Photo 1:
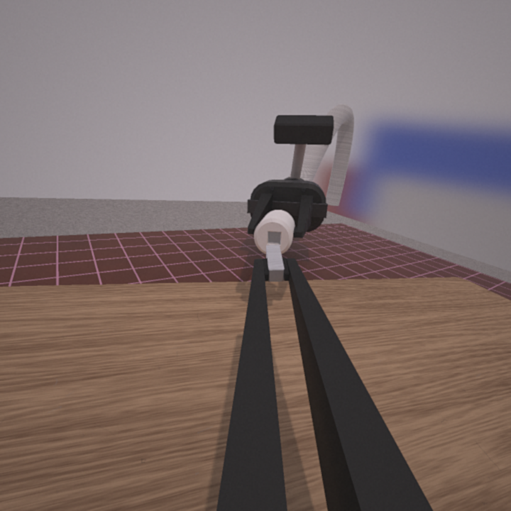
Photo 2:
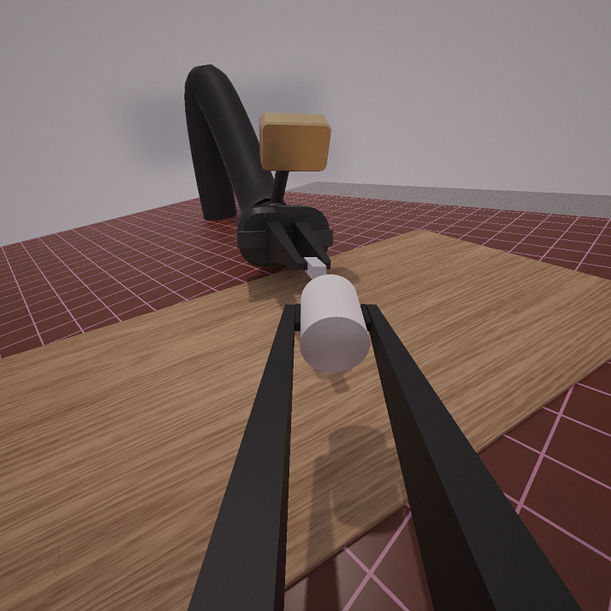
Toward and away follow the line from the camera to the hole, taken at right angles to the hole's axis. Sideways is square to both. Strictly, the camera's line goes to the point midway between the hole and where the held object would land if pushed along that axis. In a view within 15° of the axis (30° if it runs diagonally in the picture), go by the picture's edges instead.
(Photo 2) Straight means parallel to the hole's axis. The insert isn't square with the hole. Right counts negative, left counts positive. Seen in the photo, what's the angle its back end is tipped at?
12.6°

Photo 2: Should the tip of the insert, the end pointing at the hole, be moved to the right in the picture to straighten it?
No

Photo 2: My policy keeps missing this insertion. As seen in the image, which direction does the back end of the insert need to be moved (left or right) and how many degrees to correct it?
Right, 12.6 degrees

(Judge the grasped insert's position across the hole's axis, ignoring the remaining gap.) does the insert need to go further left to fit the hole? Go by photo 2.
no

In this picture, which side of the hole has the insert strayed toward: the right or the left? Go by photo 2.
It has strayed toward the left.

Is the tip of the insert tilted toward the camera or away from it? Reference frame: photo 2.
toward

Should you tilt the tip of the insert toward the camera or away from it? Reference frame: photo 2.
away
